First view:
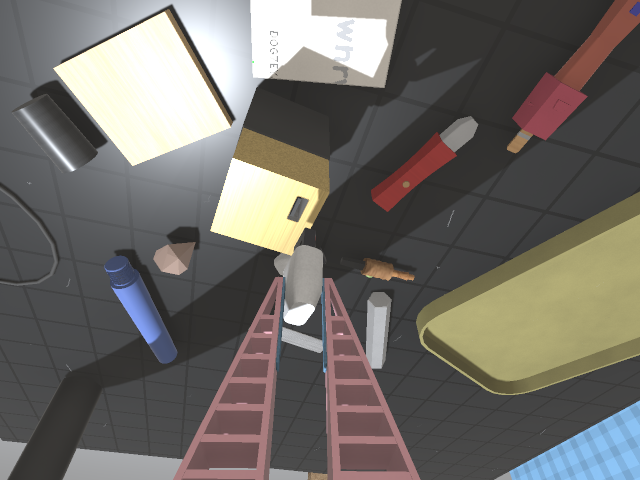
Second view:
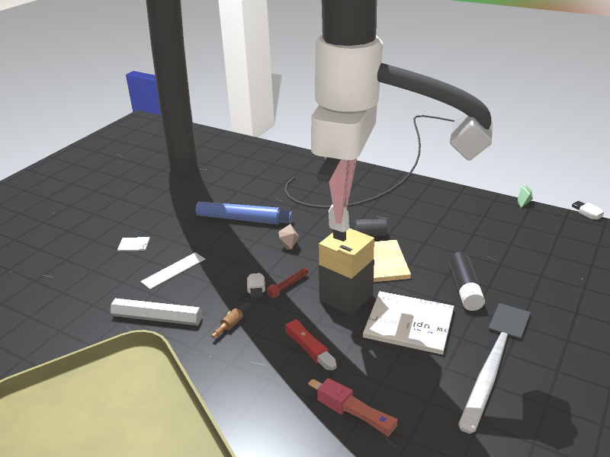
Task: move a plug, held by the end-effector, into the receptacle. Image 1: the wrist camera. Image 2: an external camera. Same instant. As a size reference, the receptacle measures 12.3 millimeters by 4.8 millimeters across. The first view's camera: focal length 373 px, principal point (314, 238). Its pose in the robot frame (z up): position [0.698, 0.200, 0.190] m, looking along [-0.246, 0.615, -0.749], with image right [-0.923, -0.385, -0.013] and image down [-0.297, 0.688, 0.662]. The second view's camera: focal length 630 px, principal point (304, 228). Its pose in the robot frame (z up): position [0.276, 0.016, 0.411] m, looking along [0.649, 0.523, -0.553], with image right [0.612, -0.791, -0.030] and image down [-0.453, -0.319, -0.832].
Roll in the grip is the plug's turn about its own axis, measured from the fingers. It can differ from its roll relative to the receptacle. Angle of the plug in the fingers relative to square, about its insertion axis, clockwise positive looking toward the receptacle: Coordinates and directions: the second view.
+20.9°

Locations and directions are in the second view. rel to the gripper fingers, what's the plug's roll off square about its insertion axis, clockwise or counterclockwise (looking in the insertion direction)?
clockwise

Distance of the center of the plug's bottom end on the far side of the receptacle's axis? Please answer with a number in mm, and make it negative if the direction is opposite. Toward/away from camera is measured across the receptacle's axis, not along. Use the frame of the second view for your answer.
-2

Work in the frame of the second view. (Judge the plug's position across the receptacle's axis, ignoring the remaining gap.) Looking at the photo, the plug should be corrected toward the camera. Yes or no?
No

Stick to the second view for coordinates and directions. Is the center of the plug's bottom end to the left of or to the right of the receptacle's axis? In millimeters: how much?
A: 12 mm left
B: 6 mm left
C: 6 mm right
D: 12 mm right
B
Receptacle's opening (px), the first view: (297, 209)
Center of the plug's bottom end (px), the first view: (304, 238)
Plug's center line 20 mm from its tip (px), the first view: (301, 279)
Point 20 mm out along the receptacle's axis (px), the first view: (295, 243)
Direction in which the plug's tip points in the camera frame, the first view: [0.03, -0.70, 0.72]
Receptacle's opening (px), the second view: (345, 248)
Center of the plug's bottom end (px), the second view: (339, 238)
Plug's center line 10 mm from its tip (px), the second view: (339, 229)
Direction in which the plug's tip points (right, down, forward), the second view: [0.07, 0.85, 0.53]
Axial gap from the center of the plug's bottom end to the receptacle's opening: 12 mm
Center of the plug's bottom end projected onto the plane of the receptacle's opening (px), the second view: (339, 249)
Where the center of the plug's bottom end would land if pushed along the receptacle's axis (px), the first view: (305, 219)
